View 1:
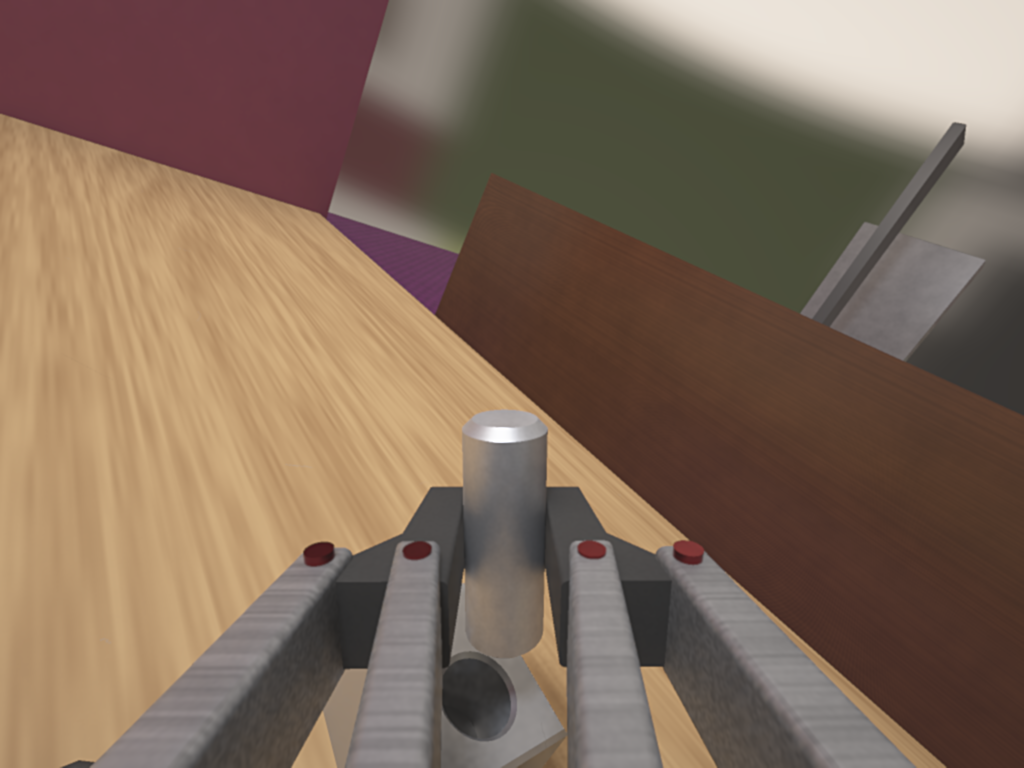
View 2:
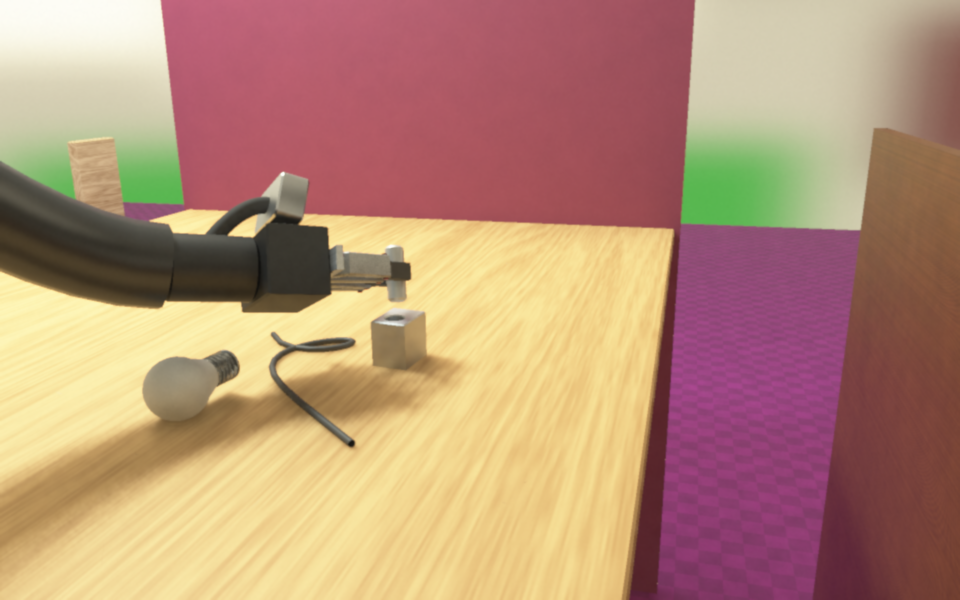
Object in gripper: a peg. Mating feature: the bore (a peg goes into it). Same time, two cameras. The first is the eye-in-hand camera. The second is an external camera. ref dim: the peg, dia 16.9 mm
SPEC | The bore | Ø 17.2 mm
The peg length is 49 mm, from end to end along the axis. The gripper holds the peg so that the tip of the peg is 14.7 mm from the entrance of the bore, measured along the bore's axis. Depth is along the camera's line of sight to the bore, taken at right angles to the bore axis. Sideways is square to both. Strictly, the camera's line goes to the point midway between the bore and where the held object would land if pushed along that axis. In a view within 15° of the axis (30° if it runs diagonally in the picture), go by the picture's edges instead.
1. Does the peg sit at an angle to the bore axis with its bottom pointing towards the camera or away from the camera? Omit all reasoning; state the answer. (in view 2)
towards
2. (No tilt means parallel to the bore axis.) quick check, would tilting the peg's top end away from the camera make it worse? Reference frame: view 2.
yes
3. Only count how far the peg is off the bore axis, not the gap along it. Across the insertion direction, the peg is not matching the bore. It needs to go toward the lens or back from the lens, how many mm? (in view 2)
Toward the lens, 1.7 mm.
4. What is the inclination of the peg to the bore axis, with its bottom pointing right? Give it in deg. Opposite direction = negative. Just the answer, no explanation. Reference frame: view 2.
1
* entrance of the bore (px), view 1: (478, 692)
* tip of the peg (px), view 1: (504, 635)
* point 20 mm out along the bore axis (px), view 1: (515, 633)
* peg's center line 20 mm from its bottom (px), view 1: (504, 552)
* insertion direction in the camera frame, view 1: [-0.42, 0.84, 0.34]
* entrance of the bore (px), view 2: (394, 317)
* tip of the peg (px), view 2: (397, 301)
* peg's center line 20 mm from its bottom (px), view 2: (396, 279)
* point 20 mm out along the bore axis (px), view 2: (393, 296)
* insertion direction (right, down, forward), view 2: [0.01, 0.96, 0.28]
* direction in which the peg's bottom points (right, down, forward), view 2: [0.08, 0.98, -0.16]
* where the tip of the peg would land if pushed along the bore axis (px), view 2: (398, 317)
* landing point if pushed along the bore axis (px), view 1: (478, 677)
